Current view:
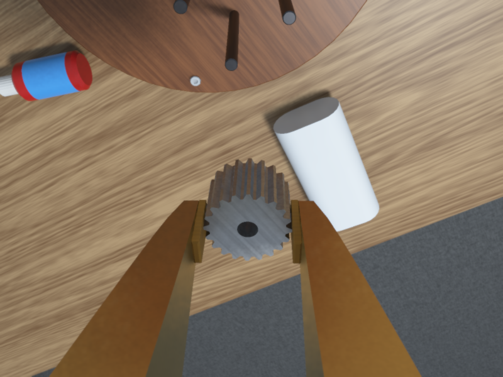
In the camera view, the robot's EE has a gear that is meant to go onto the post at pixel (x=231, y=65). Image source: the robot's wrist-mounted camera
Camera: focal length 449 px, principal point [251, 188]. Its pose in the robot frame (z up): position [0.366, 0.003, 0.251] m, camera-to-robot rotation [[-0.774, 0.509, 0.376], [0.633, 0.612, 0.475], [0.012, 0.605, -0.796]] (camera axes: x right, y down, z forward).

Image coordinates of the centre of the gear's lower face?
[249, 191]

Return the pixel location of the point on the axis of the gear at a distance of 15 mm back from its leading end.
[247, 223]

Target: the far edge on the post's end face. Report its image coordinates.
[231, 71]

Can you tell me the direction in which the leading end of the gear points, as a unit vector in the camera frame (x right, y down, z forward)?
[0.03, -0.60, 0.80]

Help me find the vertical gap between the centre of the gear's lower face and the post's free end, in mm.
61.8 mm

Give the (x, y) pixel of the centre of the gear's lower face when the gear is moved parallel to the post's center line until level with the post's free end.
[248, 101]

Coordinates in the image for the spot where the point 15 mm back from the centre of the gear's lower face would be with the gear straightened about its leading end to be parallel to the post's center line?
[249, 224]

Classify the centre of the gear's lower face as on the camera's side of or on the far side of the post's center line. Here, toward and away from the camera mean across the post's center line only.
far side

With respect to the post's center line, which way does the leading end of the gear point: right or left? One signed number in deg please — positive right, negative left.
2.2

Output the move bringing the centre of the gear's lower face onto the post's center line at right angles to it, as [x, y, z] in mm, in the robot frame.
[-4.9, -16.5, 0.0]

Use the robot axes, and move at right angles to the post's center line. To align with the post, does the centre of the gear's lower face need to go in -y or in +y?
-y
